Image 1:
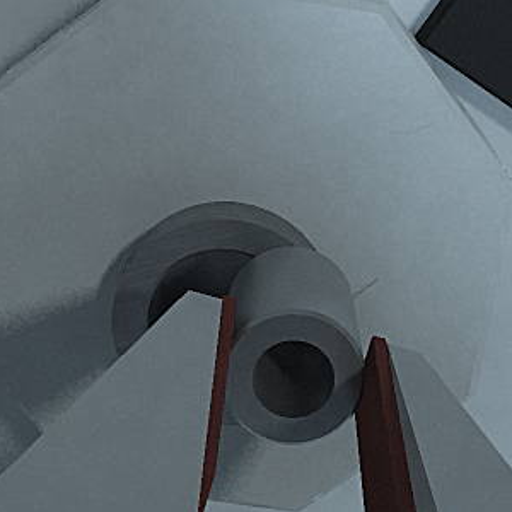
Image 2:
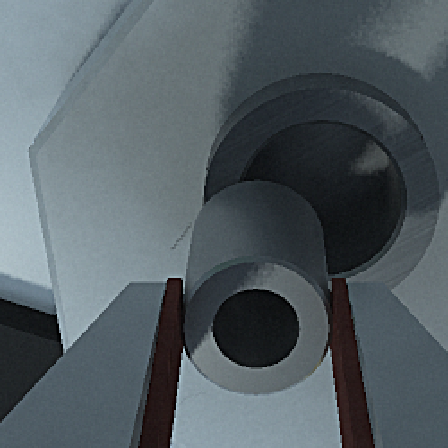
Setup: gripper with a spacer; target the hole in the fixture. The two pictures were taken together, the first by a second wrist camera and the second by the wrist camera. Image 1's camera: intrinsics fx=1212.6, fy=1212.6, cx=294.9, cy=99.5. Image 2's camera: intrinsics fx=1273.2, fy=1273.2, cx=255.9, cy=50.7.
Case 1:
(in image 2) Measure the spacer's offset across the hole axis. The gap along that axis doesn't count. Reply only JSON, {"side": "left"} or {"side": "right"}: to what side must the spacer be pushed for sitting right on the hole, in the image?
{"side": "right"}
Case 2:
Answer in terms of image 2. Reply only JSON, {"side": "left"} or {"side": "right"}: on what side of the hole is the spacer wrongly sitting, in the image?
{"side": "left"}
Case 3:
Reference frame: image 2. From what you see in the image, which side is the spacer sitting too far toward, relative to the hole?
The left
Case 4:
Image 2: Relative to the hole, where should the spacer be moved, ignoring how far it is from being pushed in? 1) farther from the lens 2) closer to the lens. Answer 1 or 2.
2
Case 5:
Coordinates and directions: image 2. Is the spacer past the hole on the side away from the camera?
Yes
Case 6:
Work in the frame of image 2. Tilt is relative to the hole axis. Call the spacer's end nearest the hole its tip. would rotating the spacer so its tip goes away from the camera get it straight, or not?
yes
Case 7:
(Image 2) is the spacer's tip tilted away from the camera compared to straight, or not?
no
